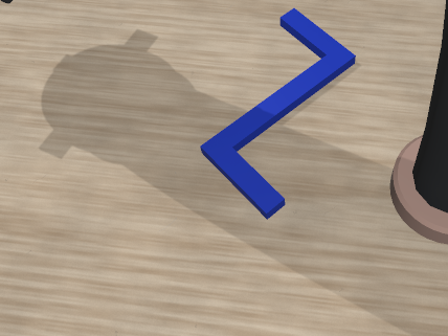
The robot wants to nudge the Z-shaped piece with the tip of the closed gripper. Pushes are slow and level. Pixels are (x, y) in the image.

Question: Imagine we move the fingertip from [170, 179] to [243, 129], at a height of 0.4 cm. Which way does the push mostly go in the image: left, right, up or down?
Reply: right

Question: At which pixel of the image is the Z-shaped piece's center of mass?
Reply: [282, 102]

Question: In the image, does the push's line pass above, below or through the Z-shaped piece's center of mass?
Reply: Through it

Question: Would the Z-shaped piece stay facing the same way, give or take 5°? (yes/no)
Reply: yes
